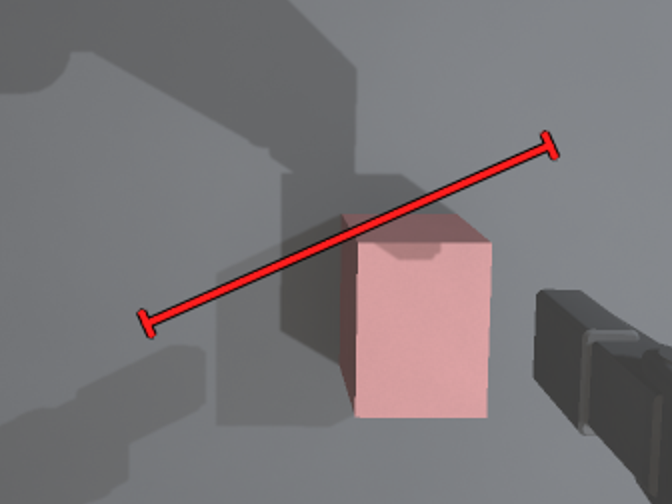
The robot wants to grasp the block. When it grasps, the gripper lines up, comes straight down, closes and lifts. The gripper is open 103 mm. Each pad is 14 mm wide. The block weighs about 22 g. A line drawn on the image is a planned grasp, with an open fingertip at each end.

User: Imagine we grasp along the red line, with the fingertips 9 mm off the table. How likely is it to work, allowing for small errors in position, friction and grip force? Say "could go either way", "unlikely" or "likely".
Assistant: unlikely
